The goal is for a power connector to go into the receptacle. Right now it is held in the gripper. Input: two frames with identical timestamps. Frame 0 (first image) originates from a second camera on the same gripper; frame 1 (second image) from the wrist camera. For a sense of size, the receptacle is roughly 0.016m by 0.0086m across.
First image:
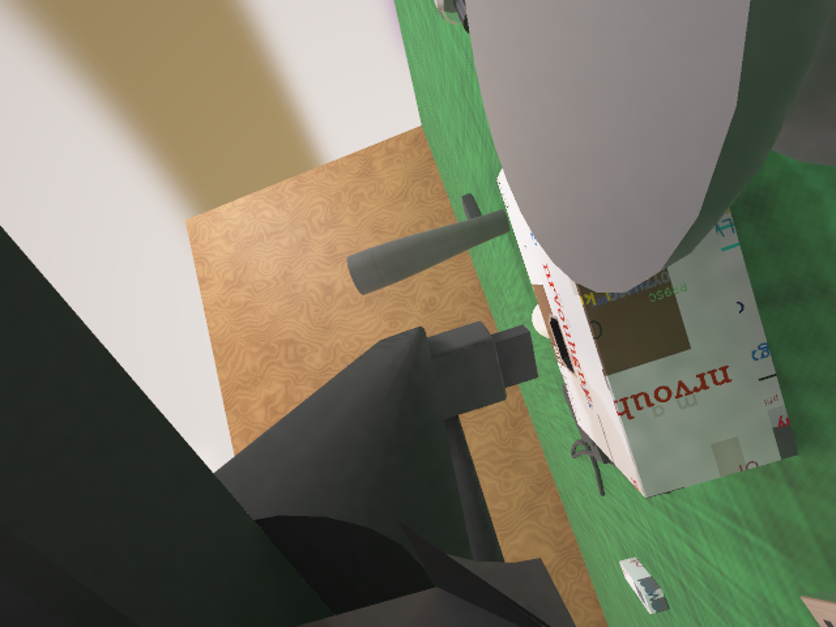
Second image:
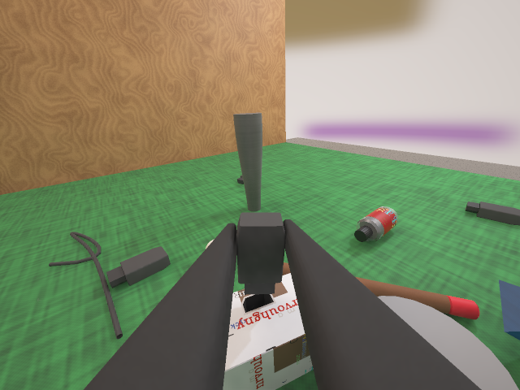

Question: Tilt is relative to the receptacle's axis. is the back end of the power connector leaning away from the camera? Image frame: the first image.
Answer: no

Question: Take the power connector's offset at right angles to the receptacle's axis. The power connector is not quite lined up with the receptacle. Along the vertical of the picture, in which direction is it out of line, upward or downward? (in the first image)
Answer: Upward

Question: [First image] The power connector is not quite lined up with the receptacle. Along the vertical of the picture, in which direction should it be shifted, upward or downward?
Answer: Downward

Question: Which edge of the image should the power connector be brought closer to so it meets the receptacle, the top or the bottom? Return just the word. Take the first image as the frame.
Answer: bottom
